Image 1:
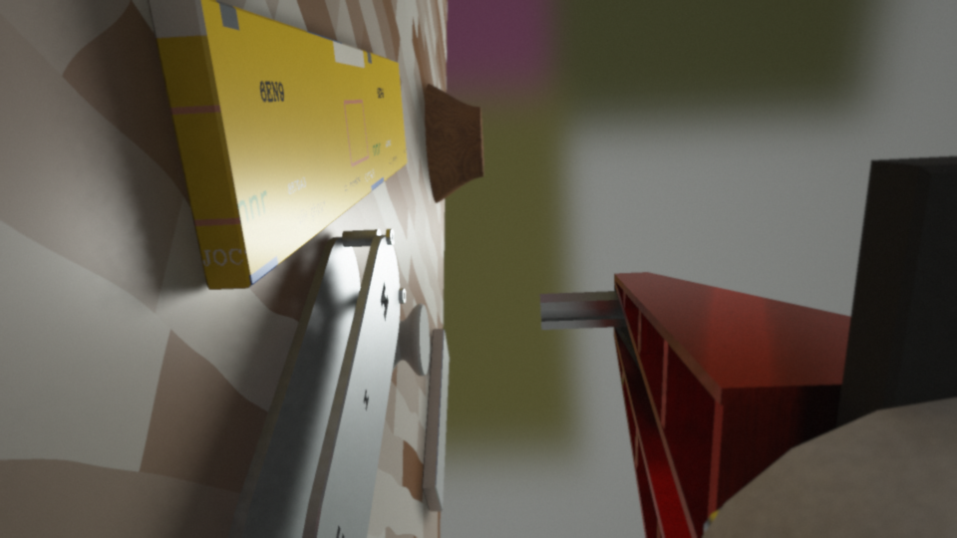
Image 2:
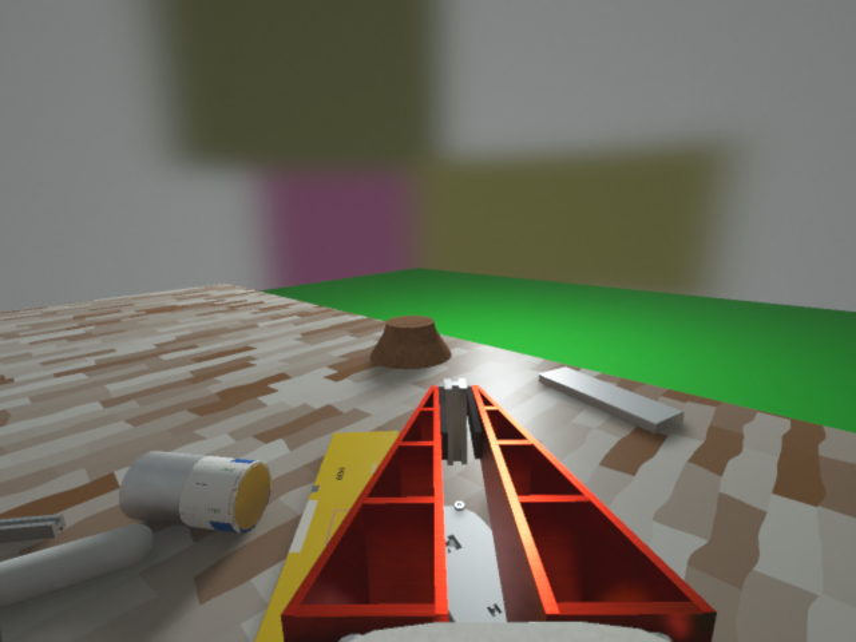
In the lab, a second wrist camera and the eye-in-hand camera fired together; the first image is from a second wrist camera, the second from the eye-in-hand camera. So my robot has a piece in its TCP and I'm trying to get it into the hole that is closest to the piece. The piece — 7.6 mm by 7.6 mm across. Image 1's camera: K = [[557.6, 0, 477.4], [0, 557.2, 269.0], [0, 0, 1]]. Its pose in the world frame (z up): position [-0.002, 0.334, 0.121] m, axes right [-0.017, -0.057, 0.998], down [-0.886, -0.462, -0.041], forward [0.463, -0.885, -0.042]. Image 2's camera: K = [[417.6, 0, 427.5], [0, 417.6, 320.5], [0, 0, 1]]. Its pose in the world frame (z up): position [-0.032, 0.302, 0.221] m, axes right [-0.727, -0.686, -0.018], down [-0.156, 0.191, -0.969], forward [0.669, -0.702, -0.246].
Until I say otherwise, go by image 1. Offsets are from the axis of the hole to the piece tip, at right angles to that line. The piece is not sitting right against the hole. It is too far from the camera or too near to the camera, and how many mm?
Too near to the camera, by 4 mm.
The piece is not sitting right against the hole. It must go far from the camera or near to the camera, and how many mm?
Far from the camera, by 4 mm.
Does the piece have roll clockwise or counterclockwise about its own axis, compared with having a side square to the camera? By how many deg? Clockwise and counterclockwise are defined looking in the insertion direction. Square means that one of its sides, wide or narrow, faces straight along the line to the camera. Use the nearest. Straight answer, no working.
20° counterclockwise
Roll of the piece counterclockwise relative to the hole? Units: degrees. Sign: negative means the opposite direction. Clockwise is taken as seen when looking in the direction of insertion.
-26
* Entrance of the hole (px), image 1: (384, 301)
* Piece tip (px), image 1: (540, 311)
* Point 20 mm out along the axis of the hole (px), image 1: (455, 298)
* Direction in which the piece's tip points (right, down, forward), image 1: [-0.99, 0.05, 0.11]
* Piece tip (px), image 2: (456, 458)
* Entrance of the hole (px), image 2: (449, 544)
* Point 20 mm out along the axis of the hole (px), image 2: (448, 502)
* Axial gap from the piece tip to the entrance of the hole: 44 mm
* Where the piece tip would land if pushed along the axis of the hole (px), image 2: (456, 553)
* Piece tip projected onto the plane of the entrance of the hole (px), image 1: (382, 317)
